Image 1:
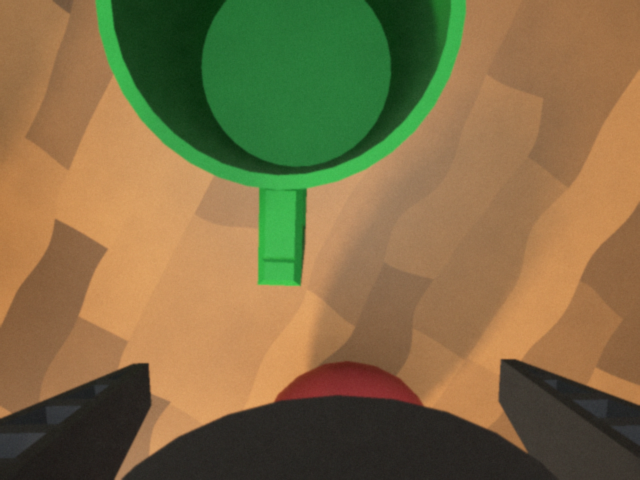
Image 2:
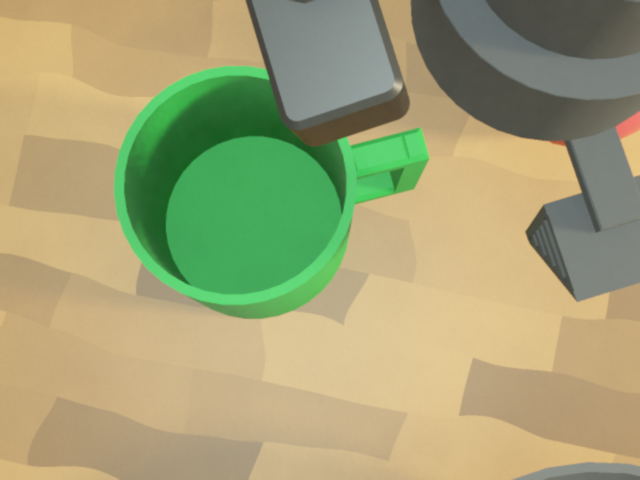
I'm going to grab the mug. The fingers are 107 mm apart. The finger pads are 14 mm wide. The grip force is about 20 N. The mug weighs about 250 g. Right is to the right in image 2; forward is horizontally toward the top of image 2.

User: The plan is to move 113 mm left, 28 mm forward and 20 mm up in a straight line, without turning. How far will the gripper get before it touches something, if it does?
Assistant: About 64 mm
